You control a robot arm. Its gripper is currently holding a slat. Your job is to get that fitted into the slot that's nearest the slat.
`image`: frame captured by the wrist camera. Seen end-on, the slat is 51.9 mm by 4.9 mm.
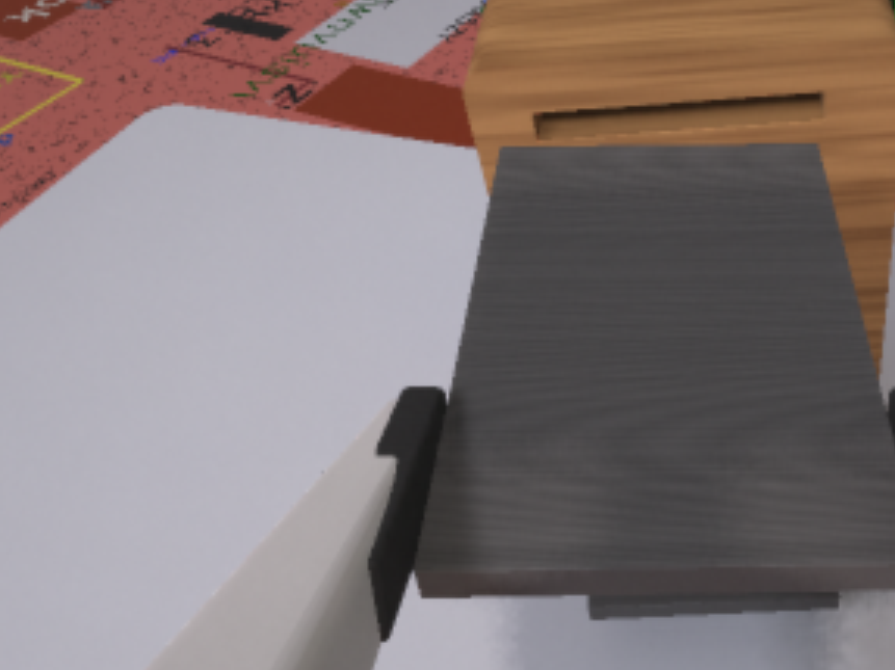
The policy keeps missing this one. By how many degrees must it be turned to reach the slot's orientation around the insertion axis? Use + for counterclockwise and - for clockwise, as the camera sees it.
5°
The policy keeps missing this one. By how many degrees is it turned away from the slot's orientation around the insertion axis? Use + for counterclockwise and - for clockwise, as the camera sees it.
-5°
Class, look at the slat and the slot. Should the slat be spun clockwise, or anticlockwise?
anticlockwise
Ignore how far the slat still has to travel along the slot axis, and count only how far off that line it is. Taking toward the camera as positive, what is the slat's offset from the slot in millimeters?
5 mm
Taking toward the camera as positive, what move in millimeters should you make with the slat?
-5 mm
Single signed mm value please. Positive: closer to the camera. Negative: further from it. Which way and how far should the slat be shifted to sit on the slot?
-5
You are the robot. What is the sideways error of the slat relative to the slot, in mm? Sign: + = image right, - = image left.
-3 mm
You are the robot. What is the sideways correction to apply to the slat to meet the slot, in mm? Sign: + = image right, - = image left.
+3 mm
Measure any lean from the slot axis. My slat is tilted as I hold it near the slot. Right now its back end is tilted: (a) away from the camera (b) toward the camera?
b
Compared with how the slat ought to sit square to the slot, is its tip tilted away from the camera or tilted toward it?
Away from the camera
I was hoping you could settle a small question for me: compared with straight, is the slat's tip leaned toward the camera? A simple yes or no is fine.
No
